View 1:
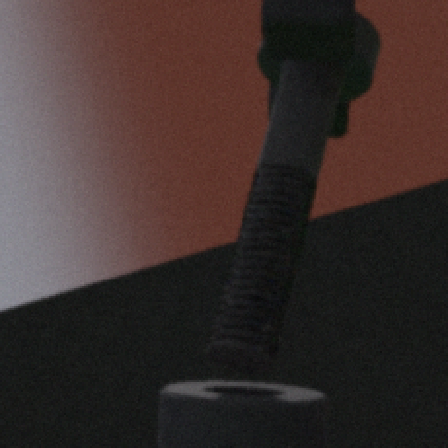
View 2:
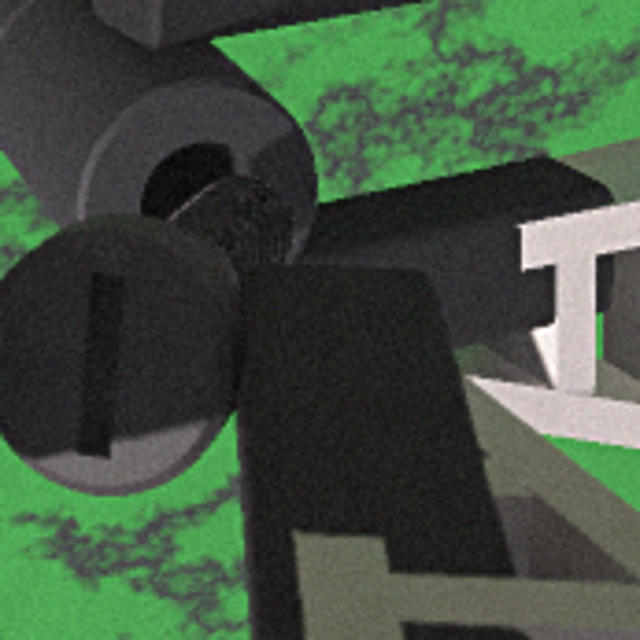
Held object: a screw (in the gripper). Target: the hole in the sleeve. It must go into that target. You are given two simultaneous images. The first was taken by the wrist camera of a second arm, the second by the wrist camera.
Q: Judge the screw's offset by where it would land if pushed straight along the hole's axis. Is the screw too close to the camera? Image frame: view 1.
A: Yes.
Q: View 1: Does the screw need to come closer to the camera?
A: No.
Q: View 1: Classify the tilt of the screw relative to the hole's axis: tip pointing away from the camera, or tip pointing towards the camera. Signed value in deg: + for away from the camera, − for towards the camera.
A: -28.7
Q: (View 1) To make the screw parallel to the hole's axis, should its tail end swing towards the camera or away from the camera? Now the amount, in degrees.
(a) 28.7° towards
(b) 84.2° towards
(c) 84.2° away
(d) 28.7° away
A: a
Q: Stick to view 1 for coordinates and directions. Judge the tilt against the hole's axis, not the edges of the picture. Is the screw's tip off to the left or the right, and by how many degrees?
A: The left, 11.0°
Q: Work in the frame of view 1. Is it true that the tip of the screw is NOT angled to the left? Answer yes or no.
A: no
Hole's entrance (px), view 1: [244, 390]
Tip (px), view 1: [238, 359]
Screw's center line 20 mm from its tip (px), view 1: [289, 164]
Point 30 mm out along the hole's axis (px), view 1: [260, 44]
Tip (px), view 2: [244, 226]
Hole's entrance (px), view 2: [200, 203]
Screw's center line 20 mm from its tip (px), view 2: [173, 294]
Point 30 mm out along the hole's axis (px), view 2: [400, 420]
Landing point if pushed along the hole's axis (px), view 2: [228, 209]
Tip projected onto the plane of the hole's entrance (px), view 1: [237, 392]
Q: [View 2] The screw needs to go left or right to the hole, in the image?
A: Left
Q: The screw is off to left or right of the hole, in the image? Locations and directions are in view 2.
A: Right
